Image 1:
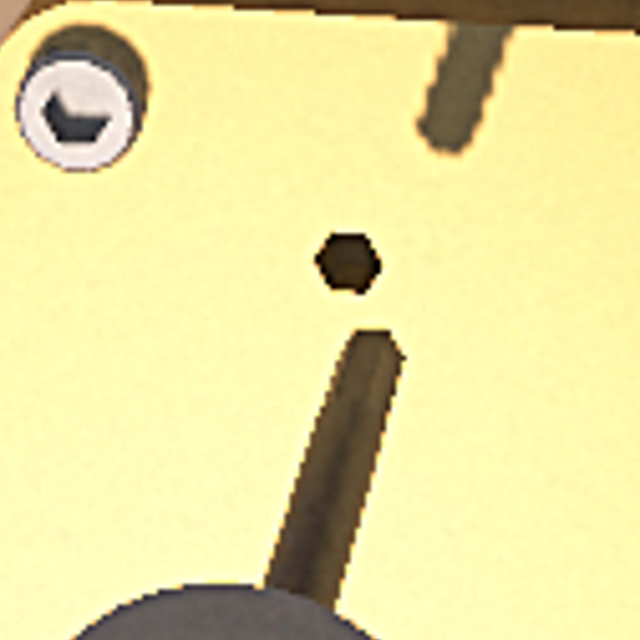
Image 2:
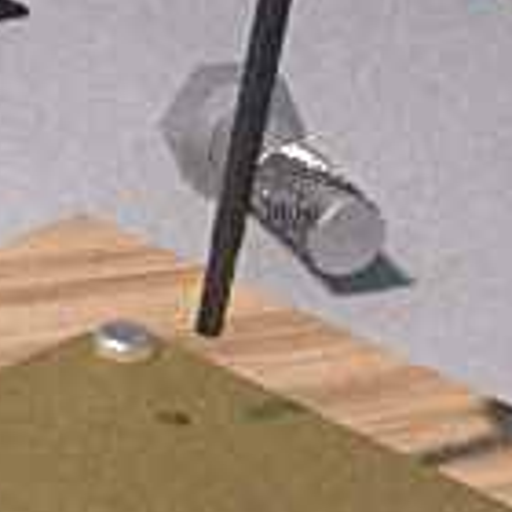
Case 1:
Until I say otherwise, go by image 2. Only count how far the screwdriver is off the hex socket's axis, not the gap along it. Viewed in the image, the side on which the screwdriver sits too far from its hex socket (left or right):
Right
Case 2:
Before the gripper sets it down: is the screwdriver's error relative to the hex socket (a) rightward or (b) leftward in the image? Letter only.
a
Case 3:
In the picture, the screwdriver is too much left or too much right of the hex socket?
Too much right
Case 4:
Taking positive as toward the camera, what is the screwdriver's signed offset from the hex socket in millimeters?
+1.5 mm
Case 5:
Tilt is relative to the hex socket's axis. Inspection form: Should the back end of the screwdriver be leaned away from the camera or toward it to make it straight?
The back end should be leaned 2° toward the camera.
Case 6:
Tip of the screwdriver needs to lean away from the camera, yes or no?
Yes
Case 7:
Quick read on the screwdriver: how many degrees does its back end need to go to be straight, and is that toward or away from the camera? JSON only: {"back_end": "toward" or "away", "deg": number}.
{"back_end": "toward", "deg": 2}
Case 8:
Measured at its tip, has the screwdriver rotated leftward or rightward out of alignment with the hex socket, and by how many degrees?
Leftward, 3°
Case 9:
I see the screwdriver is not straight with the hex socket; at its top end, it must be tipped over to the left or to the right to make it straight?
It must be tipped to the left.
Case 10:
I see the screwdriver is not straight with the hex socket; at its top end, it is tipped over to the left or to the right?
It is tipped to the right.
